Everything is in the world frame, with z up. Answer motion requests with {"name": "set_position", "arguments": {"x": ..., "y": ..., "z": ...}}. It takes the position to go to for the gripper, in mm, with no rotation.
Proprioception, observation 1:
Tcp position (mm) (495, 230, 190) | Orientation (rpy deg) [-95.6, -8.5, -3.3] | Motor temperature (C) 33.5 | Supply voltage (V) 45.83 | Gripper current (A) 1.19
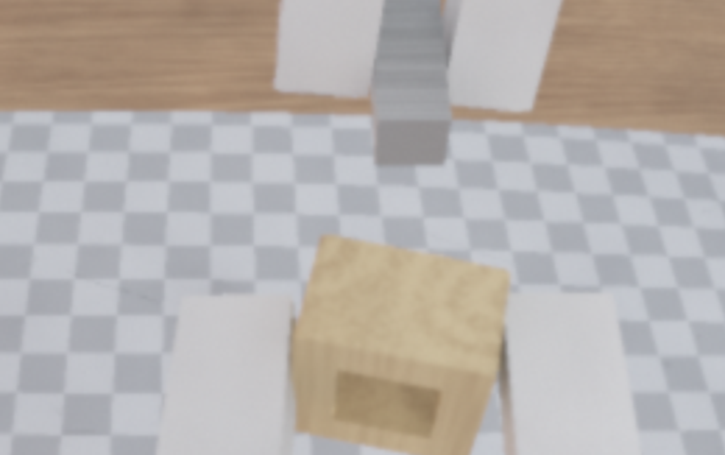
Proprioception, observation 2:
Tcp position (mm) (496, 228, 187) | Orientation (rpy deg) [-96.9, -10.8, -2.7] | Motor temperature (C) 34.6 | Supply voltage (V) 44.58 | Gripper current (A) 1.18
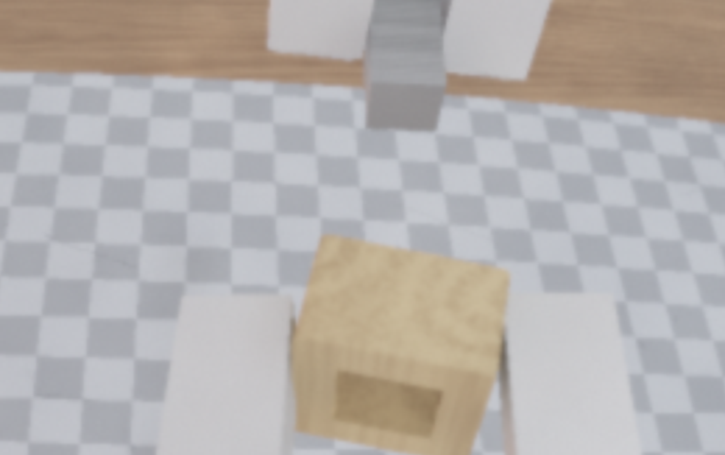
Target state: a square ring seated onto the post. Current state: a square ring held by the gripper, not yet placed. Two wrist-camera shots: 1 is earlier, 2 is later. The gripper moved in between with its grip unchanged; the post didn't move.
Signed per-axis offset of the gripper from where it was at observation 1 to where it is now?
(1, -2, -3)
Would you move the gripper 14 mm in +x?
{"name": "set_position", "arguments": {"x": 510, "y": 228, "z": 187}}
